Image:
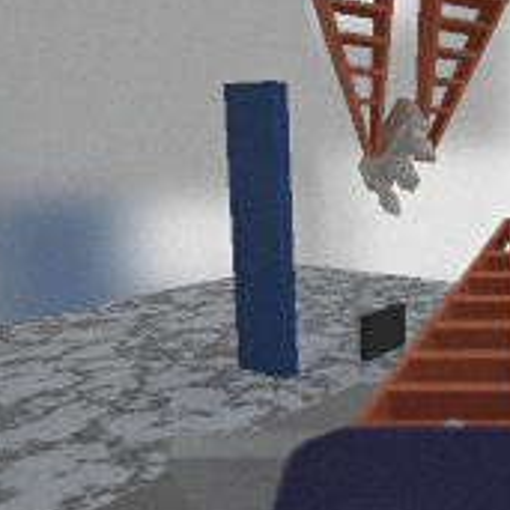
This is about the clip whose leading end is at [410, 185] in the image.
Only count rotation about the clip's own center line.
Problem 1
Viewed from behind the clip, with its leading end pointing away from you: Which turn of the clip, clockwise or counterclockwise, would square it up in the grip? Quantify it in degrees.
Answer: 20.1° clockwise

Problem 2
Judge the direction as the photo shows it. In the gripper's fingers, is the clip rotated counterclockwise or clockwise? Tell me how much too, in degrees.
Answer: 20.1° clockwise

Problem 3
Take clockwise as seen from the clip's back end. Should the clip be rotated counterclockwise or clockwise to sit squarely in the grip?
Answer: Clockwise

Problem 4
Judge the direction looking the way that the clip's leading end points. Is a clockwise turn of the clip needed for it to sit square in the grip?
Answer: Yes
